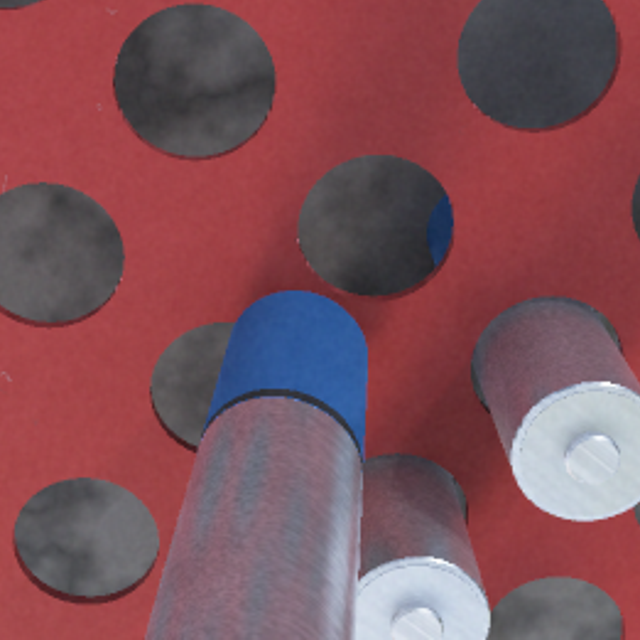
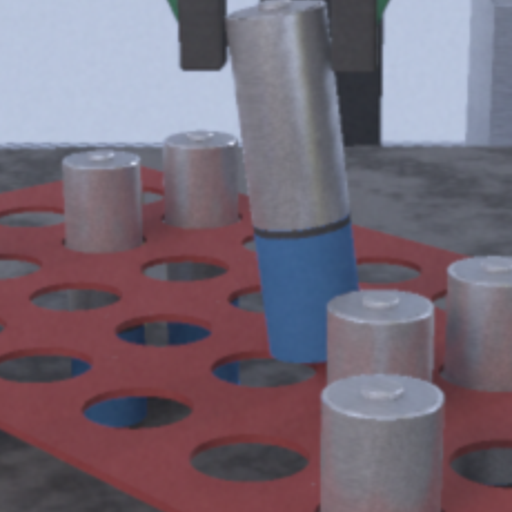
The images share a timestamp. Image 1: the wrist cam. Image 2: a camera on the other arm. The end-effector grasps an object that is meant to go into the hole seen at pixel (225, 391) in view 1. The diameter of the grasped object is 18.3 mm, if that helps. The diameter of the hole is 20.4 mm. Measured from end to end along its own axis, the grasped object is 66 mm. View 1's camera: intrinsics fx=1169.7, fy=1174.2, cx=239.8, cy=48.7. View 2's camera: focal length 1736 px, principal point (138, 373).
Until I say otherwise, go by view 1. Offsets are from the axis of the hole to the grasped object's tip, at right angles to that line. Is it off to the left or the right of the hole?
right
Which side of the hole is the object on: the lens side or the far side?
the lens side
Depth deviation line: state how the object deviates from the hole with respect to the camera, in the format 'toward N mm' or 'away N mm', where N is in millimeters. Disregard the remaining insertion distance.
toward 6.5 mm
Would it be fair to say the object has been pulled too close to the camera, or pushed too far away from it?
pulled
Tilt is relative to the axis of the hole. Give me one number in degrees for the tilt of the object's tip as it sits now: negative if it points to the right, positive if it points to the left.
-7°
